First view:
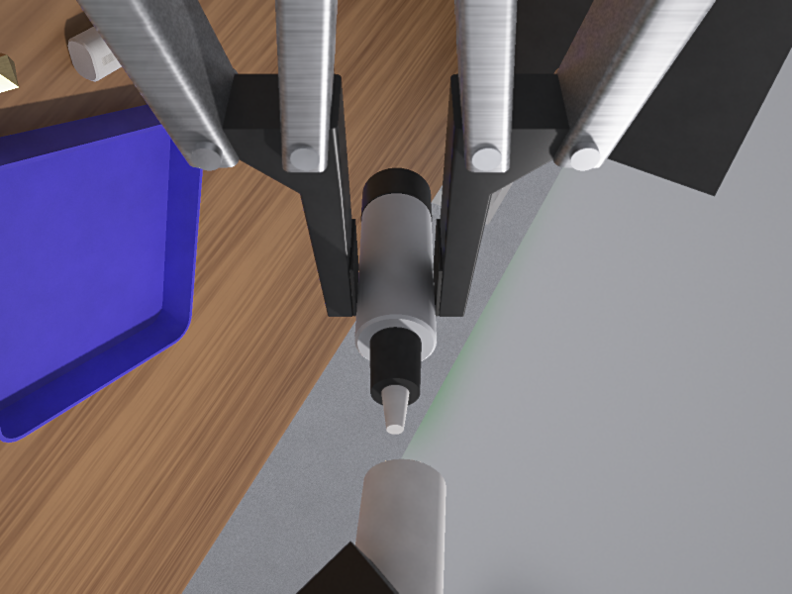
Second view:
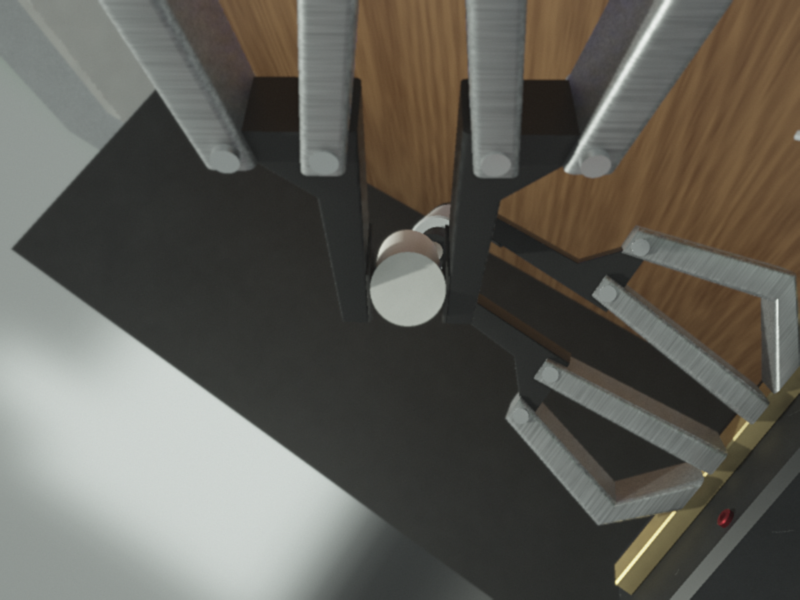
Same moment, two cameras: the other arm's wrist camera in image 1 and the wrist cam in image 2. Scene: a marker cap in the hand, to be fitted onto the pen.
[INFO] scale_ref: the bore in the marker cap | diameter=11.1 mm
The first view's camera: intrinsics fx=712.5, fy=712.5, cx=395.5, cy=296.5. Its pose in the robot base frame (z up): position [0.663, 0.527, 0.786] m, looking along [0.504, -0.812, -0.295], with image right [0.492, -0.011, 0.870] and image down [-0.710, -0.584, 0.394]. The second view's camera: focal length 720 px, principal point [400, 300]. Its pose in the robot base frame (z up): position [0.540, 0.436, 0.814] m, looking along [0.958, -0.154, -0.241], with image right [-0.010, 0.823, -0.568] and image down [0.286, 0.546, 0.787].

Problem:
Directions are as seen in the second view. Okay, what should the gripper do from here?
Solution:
Swing the marker cap's rear end 8° left, pivoting on its leading end. Move the marker cap 4.1 mm right. Then push it straight on.
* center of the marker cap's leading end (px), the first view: [404, 483]
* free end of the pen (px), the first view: [395, 429]
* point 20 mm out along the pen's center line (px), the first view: [394, 534]
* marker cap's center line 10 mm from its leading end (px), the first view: [400, 534]
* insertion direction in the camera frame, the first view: [0.00, -0.72, 0.69]
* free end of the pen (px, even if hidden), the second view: [429, 256]
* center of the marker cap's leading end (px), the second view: [408, 259]
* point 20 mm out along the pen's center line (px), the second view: [419, 269]
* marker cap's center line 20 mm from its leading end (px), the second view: [408, 274]
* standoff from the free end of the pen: 8.9 mm
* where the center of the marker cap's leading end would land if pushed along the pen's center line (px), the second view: [413, 254]
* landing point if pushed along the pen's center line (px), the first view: [404, 440]
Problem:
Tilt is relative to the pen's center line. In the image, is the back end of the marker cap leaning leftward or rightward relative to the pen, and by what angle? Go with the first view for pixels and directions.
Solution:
Leftward, 4°
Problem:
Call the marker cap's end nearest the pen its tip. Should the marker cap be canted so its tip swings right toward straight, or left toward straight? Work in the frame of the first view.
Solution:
Left
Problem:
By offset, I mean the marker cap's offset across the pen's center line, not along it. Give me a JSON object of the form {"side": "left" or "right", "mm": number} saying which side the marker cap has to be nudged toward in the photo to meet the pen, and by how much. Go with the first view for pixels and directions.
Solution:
{"side": "left", "mm": 1.8}
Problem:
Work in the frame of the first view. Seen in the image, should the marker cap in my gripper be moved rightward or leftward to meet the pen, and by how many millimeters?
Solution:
Leftward, 1.8 mm
